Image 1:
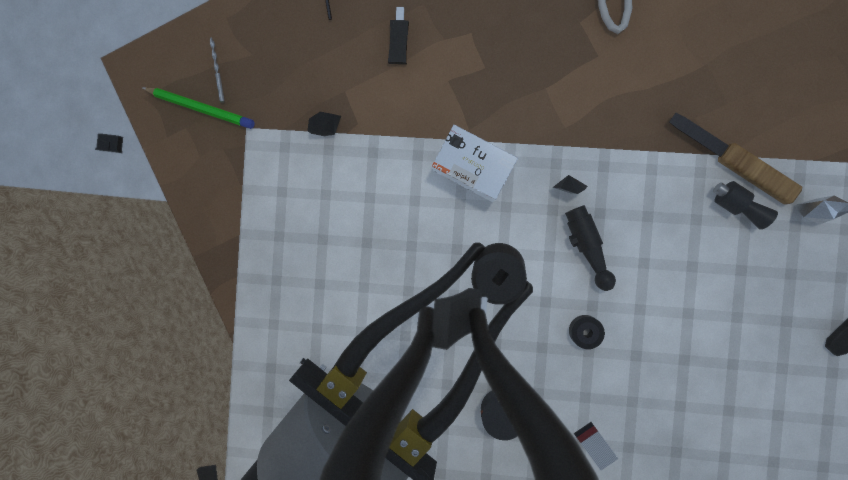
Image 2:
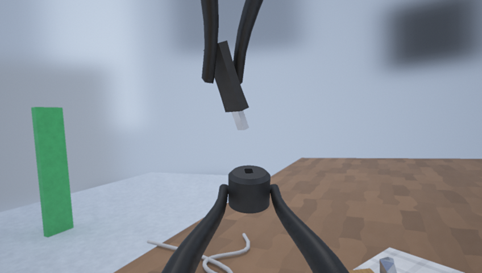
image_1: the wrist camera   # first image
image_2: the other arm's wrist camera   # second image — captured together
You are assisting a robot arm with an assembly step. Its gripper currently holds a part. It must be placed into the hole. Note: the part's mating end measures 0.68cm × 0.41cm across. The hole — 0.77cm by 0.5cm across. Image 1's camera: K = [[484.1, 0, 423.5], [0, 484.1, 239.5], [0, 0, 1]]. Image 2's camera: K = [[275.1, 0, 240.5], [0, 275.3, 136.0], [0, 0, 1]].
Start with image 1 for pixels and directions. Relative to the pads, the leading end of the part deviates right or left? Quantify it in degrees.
right, 22 degrees
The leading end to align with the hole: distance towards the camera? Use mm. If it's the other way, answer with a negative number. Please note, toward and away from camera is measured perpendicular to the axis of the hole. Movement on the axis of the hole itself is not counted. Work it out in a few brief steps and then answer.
Image 1: leading end at (482, 304), hole at (500, 277)
Image 2: leading end at (243, 129), hole at (248, 170)
Let g be the gap along the axis, d the offset away from image 1's camera, and s the offset to the right in image 1
s ≈ -6.9 mm
In image 1 it looks 11.7 mm out along the axis: 0.3 g + 0.95 d + 0.05 s = 11.7
In image 2 it looks 23.7 mm out along the axis: 0.92 g - 0.31 d + 0.24 s = 23.7
Solving: g = 28.8 mm, d = 3.6 mm
Answer: +3.6
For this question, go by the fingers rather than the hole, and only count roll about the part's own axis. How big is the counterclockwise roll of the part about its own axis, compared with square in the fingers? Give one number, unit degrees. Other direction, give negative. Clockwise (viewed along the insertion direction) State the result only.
-3
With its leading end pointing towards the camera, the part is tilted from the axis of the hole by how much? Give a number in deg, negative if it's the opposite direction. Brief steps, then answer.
Leading end at (482, 304)
30 mm back along its center line: (458, 315)
If it were straight, that would be at (478, 334)
The difference has a component of 14.4 px closer to the camera
At about 2.56 px/mm, that's 14.4 / 2.56 = 5.6 mm
Its back end leans asin(5.6 / 30) = 11° that way, so its leading end points farther from the camera
Answer: -11
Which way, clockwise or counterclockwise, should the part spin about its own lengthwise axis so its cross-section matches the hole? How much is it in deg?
clockwise, 33 degrees
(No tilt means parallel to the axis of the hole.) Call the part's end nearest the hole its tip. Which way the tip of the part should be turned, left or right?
It should be turned to the left.
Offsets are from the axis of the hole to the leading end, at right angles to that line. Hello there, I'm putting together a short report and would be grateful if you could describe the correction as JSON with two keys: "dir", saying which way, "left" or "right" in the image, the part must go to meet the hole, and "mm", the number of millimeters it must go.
{"dir": "right", "mm": 6.9}
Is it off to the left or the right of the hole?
left
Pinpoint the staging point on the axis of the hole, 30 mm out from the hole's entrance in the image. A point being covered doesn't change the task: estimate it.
(499, 299)
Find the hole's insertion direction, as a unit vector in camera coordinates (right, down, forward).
[0.16, -0.23, 0.96]
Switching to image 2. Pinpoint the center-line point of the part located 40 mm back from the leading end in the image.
(219, 60)
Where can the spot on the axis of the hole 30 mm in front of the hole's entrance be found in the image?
(249, 124)
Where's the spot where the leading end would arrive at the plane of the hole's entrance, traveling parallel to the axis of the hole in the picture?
(243, 175)
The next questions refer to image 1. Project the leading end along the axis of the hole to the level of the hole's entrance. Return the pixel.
(485, 283)
